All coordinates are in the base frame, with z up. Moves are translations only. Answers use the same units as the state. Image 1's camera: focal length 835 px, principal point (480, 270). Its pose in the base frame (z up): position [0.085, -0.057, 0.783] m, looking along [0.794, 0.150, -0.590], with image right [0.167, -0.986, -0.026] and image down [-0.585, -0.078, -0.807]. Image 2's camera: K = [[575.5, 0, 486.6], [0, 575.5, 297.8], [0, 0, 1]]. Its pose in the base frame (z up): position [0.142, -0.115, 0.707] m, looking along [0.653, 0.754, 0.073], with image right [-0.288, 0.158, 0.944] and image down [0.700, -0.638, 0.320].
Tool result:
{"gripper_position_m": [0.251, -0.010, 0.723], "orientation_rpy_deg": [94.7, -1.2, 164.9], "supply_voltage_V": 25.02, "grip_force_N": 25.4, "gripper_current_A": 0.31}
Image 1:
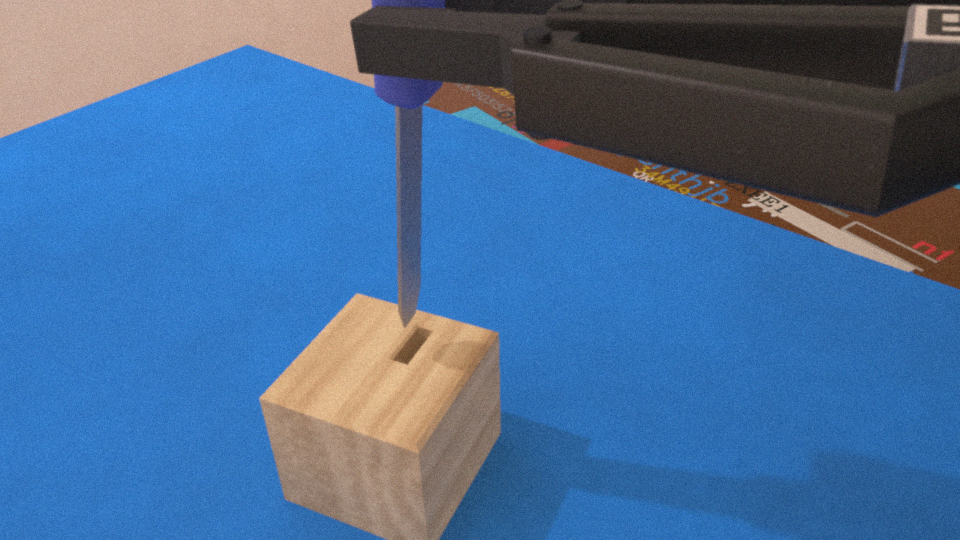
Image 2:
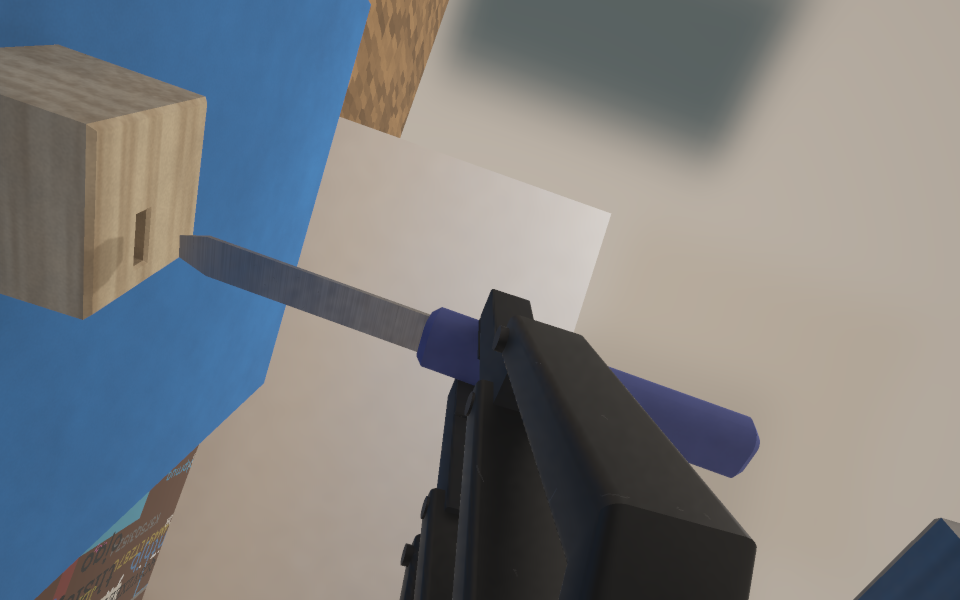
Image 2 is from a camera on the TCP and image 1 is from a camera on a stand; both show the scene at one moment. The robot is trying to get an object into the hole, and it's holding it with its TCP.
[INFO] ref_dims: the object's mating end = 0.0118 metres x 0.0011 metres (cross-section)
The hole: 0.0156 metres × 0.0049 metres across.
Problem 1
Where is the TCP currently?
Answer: [0.251, -0.010, 0.723]
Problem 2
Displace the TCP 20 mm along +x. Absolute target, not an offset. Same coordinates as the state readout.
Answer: [0.271, -0.010, 0.723]
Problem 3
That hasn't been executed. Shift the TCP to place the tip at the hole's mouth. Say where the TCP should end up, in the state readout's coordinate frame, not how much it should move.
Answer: [0.254, -0.009, 0.712]
